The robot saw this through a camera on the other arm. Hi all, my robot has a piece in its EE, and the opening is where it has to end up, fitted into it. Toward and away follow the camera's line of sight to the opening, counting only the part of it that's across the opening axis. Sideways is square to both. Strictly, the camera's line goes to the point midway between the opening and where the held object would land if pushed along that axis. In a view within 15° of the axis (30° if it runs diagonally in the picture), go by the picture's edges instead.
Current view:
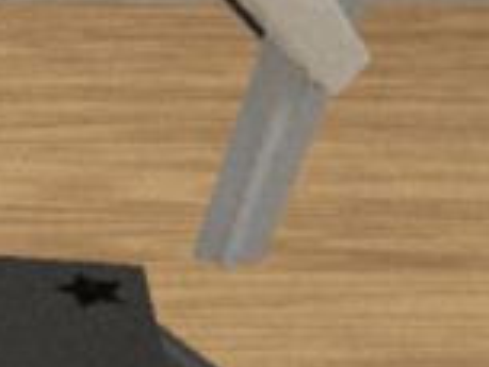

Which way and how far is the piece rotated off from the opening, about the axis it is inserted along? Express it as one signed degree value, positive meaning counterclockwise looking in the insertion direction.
+16.9°
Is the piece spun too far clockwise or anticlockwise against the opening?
anticlockwise
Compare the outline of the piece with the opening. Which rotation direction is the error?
Counterclockwise
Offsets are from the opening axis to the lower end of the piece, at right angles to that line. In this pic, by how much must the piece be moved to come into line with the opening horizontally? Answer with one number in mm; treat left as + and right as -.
+31.9 mm
